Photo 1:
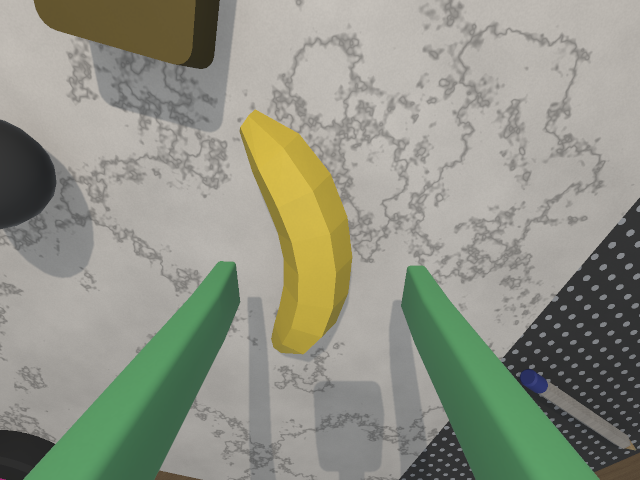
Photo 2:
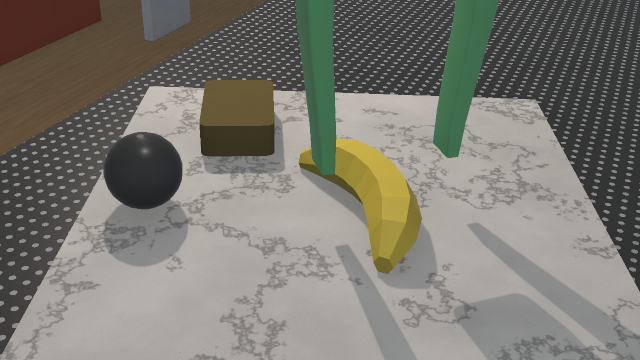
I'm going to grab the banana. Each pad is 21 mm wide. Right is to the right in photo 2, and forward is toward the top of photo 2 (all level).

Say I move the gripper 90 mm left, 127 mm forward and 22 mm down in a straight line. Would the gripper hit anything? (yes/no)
yes
